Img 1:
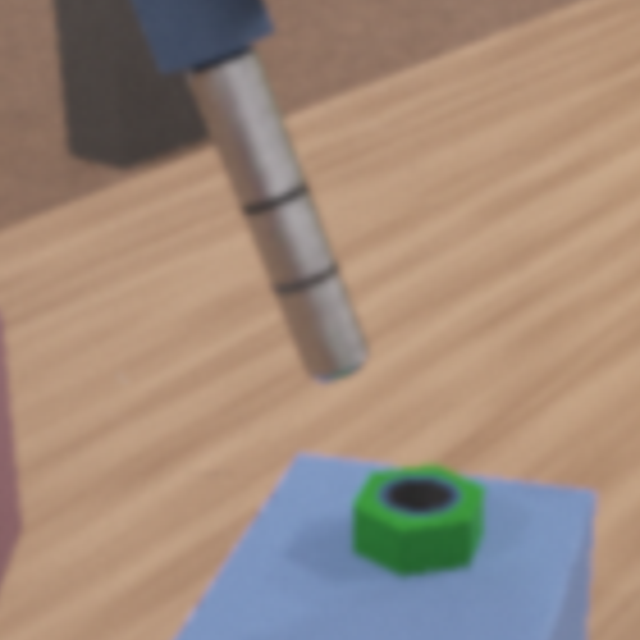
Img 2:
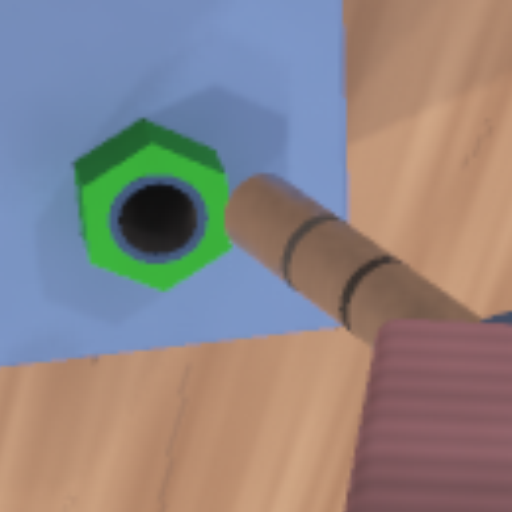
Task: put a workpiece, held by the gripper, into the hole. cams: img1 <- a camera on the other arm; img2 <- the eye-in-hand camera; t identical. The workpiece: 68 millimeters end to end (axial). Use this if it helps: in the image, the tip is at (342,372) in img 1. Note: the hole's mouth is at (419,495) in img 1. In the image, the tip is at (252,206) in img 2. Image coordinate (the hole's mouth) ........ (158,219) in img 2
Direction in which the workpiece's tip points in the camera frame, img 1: [0.32, 0.88, 0.37]
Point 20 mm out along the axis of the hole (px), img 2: (198,329)
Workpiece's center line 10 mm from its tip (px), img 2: (325,259)
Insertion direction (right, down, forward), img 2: [-0.35, -0.55, 0.76]
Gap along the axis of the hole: 16.6 mm
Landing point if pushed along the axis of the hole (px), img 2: (214,123)
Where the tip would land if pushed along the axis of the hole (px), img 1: (344,529)
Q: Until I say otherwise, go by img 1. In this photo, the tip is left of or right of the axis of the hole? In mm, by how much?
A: 7.3 mm left
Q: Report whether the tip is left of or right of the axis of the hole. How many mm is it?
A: 7.3 mm left
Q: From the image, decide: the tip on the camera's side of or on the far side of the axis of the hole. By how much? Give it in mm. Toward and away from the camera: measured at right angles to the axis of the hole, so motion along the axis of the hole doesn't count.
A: 6.6 mm to the camera's side
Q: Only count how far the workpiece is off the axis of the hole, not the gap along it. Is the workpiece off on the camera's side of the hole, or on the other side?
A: the camera's side
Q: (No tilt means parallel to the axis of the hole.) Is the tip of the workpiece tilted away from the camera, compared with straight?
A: No
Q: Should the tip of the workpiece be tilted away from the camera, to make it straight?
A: Yes
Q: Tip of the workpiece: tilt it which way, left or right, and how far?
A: 20° to the left
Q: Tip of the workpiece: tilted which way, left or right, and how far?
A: 20° to the right
